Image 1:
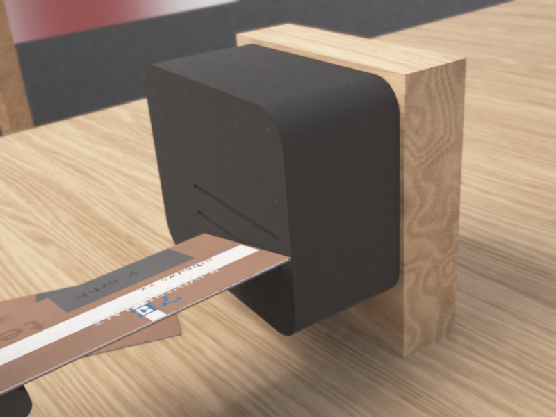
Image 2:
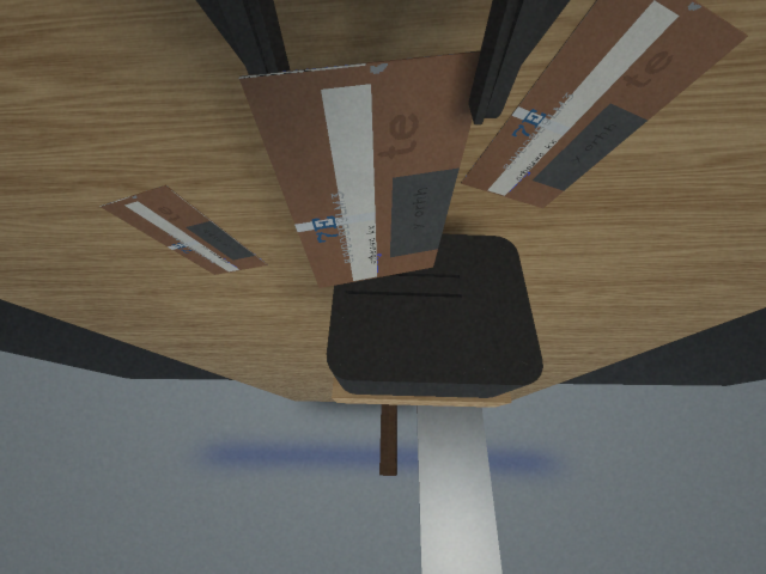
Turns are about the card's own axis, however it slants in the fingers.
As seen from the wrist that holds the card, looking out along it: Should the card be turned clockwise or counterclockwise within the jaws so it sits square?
Clockwise
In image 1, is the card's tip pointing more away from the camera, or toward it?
Away
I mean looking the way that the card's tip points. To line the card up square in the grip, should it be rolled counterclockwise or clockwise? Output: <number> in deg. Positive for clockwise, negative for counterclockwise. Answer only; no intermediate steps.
12
